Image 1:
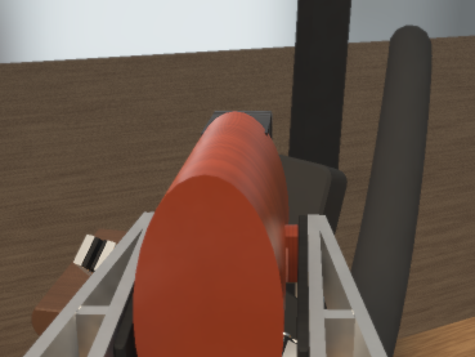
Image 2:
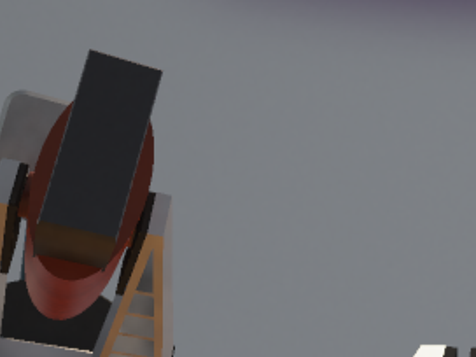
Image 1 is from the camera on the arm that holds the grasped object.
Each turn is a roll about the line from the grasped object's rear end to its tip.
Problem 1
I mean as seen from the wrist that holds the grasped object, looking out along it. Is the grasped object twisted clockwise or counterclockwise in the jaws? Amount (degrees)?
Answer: counterclockwise, 1.5°
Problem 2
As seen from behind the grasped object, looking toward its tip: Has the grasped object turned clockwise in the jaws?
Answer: no
